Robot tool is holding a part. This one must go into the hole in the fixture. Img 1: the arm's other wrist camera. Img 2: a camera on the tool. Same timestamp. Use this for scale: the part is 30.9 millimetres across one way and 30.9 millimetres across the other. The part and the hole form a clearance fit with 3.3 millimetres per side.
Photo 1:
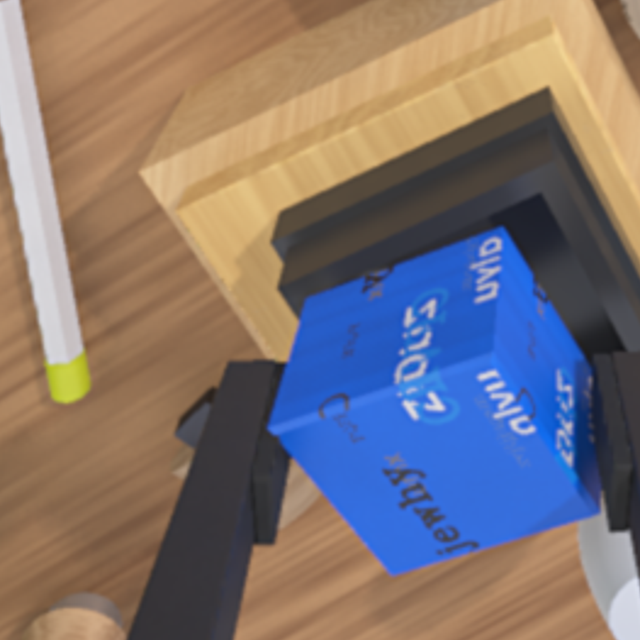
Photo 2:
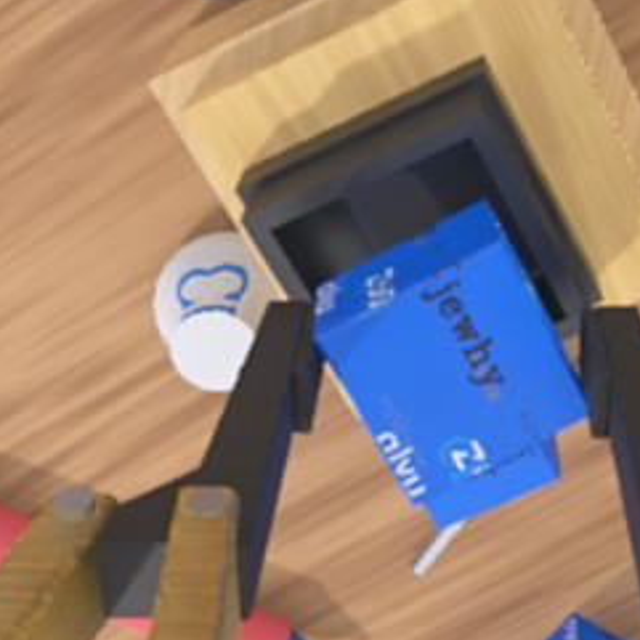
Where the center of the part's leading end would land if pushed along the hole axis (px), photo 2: (445, 302)
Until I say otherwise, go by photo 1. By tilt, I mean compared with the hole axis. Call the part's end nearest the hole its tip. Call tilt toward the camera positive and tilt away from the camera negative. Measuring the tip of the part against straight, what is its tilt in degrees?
+9°
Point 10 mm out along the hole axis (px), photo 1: (483, 385)
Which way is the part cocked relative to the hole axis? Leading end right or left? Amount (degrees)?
Right, 5 deg
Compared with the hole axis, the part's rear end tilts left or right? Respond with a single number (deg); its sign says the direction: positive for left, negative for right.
5
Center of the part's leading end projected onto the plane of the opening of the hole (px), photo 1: (454, 311)
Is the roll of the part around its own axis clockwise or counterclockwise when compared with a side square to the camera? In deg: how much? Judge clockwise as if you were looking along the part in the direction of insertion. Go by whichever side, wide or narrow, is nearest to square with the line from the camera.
Counterclockwise, 33 deg
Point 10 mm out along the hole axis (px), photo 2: (419, 304)
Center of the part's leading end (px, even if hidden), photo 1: (454, 335)
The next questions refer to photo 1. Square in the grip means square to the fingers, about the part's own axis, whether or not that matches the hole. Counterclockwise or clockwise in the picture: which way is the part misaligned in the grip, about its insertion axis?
counterclockwise
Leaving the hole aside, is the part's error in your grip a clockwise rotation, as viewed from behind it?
No
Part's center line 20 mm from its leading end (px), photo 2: (455, 369)
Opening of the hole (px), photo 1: (482, 340)
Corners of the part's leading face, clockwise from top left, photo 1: (314, 296), (500, 228), (589, 372), (414, 429)
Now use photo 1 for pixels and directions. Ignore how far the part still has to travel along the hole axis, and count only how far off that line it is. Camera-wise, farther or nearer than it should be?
Nearer
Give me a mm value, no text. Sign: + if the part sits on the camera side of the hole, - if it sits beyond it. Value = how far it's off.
5.4
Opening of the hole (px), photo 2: (420, 274)
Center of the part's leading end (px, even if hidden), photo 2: (444, 319)
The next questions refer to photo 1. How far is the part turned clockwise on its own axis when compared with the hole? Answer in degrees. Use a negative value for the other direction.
0
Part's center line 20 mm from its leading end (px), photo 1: (440, 454)
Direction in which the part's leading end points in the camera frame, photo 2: [-0.07, -0.20, 0.98]
